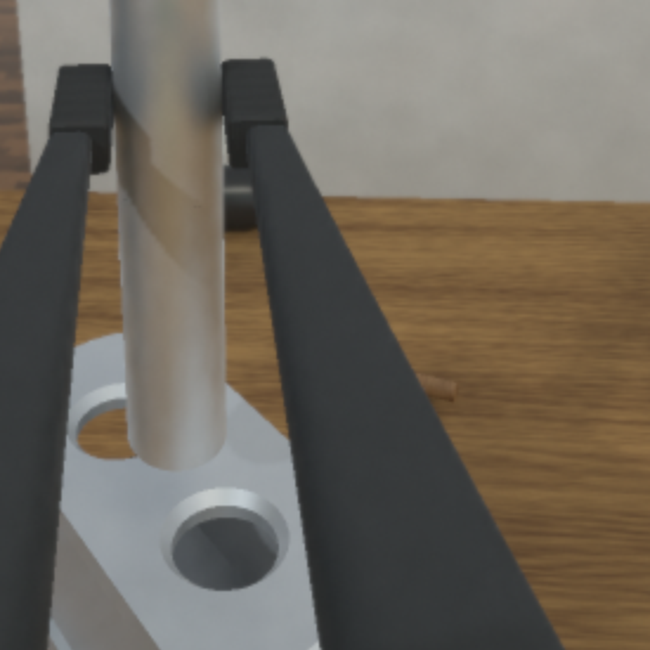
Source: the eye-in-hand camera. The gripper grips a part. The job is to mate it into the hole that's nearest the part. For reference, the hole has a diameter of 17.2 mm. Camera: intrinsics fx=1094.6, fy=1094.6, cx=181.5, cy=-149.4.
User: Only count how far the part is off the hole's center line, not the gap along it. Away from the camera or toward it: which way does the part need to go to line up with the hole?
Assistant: toward
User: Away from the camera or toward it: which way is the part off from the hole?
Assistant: away
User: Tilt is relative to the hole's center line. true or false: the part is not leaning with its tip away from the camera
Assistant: false
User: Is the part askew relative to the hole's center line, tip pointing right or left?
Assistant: left
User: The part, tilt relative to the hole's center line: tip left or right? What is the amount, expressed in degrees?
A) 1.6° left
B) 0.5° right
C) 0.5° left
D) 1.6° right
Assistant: A
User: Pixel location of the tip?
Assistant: [177, 430]
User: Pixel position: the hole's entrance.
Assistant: [224, 536]
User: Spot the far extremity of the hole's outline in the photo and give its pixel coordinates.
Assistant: [221, 496]
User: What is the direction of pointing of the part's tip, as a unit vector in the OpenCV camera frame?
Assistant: [0.02, 0.96, 0.27]
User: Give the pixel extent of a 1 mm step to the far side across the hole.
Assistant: 4.9
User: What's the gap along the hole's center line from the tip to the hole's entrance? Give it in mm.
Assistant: 17.3 mm
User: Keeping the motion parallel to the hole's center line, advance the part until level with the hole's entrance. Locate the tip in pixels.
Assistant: [183, 526]
